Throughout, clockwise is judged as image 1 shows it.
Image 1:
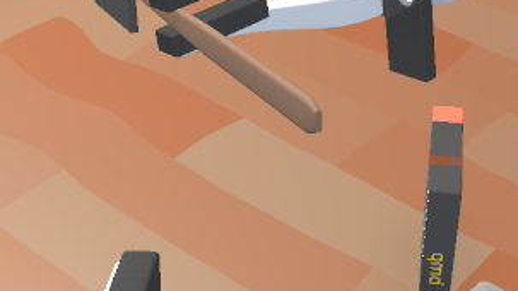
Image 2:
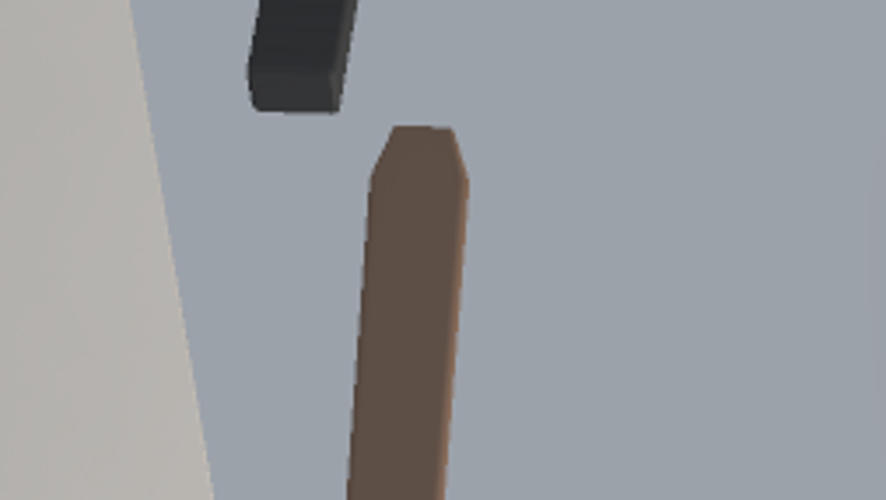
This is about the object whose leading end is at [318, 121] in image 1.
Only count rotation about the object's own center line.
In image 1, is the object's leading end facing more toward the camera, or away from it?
Toward
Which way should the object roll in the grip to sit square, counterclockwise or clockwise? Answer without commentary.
Counterclockwise
